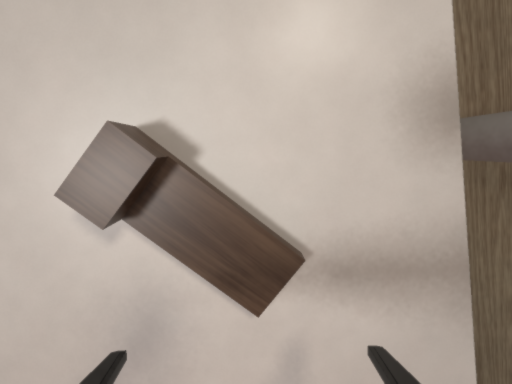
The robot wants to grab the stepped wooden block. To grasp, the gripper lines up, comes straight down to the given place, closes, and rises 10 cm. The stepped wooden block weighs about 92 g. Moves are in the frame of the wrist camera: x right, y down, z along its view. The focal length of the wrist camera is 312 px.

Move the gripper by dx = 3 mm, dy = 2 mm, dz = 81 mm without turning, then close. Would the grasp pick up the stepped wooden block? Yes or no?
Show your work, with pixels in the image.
Open fingertips: (181, 294) and (329, 292)
Their height above the table: 7 mm
Way in: clear.
The fingers overlap it by 9 mm from their tips.
They meet a corner or a slope.
That's too steep for friction to hold.
Answer: No
